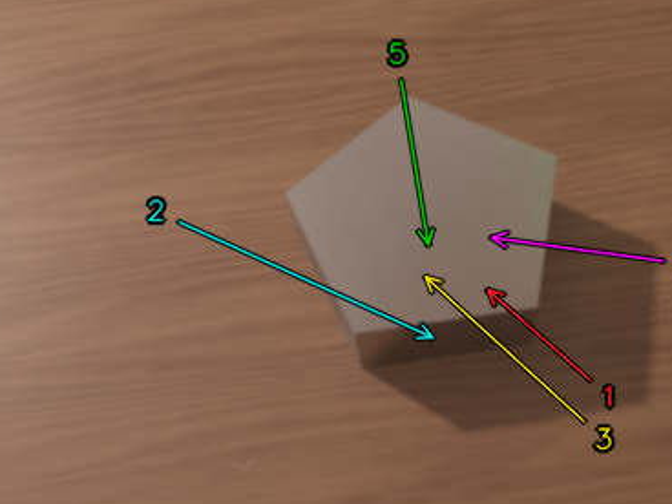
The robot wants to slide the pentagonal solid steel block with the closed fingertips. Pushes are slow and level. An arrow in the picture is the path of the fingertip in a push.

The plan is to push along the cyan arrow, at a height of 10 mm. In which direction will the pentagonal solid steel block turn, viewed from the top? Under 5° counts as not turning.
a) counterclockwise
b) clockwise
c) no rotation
a
